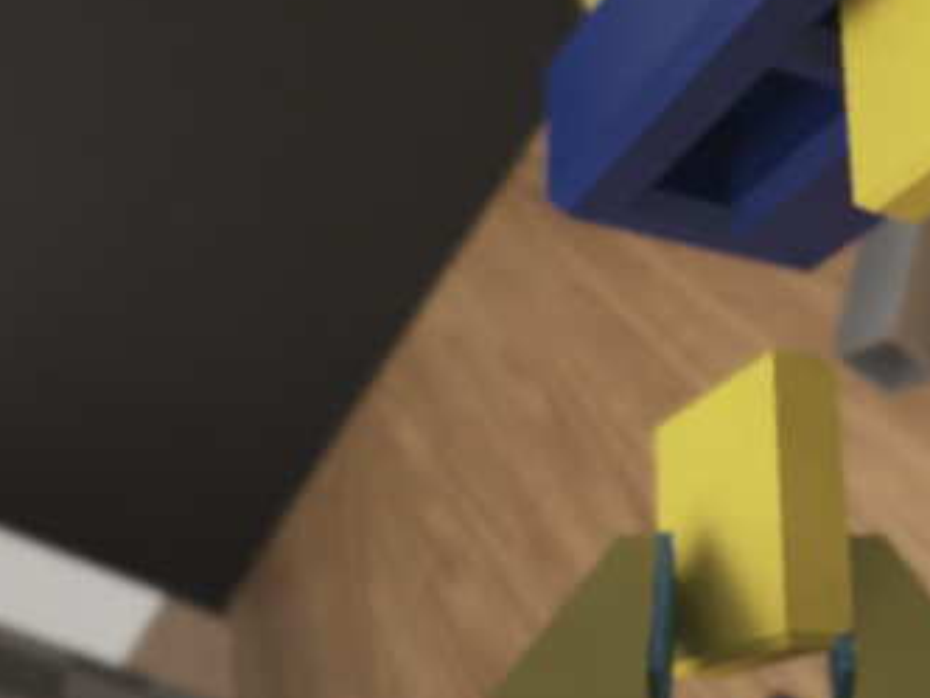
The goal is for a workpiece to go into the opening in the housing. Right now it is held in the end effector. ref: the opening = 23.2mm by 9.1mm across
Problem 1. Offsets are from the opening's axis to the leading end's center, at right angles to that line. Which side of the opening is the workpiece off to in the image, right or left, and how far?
Left, 1.9 mm
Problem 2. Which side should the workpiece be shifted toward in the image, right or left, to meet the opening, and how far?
Right, 1.9 mm
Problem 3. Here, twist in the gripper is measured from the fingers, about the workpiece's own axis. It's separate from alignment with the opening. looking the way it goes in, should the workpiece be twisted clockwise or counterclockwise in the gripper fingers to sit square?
counterclockwise
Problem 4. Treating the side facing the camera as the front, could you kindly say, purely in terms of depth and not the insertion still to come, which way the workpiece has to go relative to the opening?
Toward the back
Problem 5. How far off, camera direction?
2.6 mm too close to the camera.
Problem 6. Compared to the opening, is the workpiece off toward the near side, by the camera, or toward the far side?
Toward the near side, 2.6 mm.
